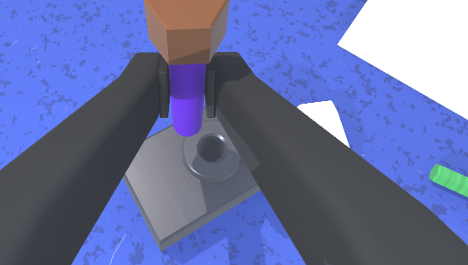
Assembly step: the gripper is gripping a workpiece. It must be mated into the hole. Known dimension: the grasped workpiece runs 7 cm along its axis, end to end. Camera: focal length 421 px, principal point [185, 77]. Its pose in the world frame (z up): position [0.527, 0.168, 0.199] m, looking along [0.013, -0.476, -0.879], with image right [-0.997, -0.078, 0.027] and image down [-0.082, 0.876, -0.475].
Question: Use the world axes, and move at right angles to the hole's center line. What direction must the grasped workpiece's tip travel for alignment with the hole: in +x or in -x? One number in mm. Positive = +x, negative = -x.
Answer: -11
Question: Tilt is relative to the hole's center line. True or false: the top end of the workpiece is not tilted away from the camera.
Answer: False
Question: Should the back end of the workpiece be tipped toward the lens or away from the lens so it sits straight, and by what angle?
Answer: Toward the lens, 2°
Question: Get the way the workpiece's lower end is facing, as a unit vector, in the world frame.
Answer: [-0.04, 0.04, -1.00]
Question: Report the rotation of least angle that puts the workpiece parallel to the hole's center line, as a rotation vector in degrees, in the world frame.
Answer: [-2, -2, 0]
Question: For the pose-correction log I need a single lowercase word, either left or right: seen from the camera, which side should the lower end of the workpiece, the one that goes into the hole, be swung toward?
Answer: left
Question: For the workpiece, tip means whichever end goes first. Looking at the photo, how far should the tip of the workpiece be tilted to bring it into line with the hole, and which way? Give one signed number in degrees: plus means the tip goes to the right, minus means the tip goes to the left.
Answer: -2°
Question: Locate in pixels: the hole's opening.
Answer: [212, 147]
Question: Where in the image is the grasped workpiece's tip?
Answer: [187, 124]
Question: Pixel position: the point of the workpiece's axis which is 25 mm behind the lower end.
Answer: [187, 92]
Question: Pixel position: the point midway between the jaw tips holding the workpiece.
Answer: [187, 73]
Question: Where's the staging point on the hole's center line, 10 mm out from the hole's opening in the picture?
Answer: [214, 139]
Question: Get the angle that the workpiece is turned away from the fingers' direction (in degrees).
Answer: 50
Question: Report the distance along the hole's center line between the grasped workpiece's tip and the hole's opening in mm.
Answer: 22 mm
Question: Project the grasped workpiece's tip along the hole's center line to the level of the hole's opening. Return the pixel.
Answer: [185, 144]
